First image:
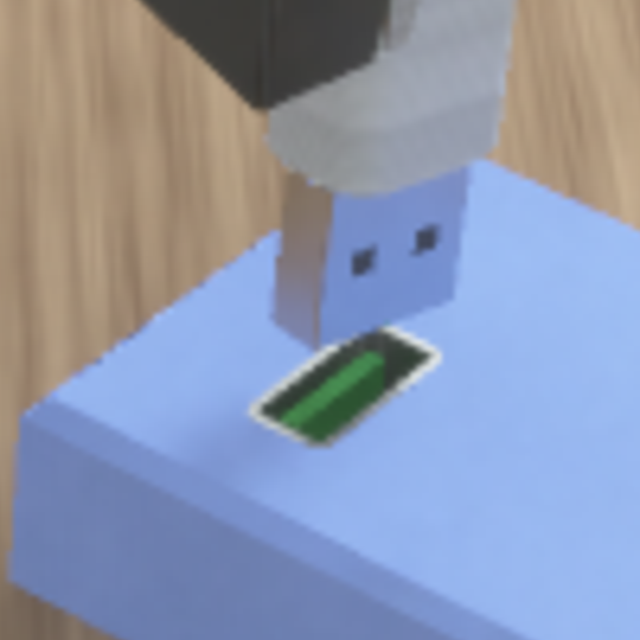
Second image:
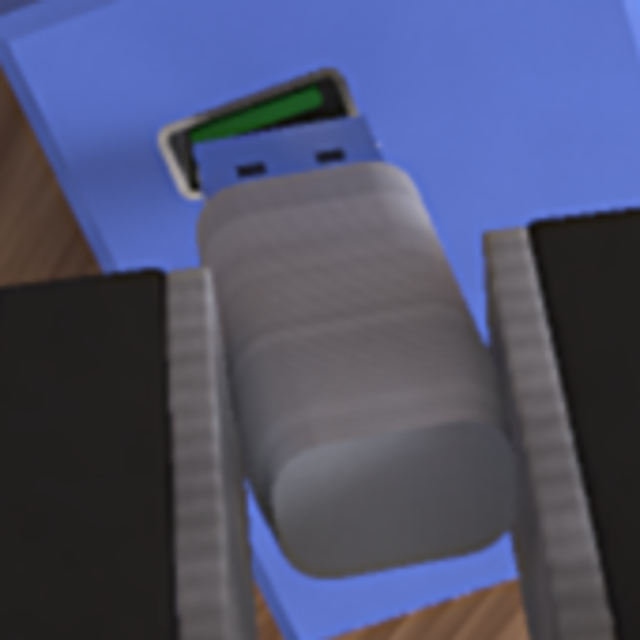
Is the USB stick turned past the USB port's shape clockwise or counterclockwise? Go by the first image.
clockwise
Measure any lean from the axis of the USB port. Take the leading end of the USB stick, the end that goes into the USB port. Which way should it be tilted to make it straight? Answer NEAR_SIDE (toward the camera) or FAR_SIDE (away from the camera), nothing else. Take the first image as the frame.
FAR_SIDE
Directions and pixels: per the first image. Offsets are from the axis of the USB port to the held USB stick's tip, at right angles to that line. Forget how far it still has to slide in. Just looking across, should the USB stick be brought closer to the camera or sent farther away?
closer
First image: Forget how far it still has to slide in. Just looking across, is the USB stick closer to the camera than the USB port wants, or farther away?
farther away
